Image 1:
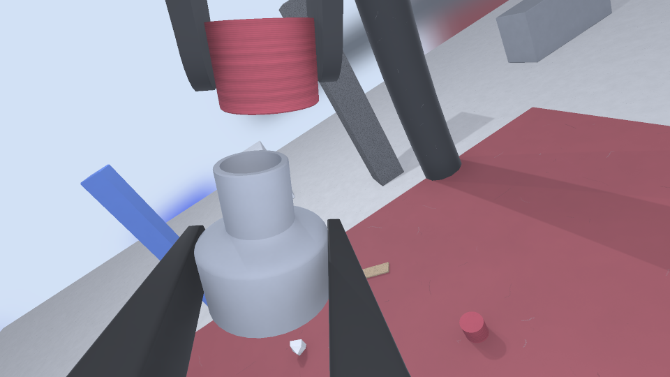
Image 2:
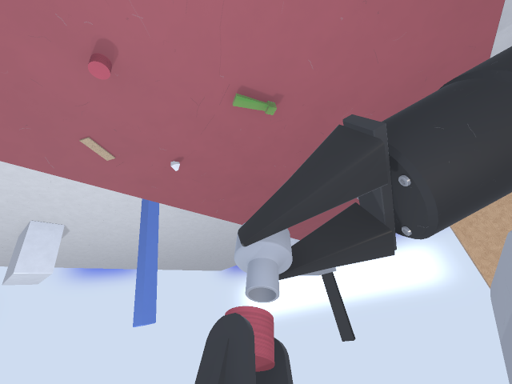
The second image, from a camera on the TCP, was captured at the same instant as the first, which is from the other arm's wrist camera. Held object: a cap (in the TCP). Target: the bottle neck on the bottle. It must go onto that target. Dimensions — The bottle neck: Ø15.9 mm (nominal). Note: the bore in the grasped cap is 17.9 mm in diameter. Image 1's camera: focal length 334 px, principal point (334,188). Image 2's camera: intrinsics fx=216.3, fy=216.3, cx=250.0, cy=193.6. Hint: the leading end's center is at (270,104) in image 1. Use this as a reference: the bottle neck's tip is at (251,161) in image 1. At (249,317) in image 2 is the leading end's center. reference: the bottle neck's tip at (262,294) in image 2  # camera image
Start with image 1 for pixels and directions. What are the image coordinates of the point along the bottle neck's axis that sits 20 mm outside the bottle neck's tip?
(235,62)

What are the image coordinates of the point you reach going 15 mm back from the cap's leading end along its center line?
(260,24)

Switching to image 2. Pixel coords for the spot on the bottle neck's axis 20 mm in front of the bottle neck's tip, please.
(261,345)

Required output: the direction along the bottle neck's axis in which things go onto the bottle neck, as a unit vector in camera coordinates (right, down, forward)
[0.06, -0.62, 0.78]

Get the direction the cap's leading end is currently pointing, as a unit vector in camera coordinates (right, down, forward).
[0.06, -0.62, 0.78]

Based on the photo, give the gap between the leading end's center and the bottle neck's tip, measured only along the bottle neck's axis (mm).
11.3 mm

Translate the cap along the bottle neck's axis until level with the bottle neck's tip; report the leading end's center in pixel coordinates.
(250,290)

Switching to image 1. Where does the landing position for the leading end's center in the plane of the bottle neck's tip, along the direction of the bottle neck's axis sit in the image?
(277,155)

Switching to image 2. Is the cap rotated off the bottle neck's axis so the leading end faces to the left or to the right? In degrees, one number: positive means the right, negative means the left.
0

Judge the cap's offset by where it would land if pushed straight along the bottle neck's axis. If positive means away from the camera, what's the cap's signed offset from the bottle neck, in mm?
-3.1 mm

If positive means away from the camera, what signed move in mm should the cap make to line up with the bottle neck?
+3.1 mm
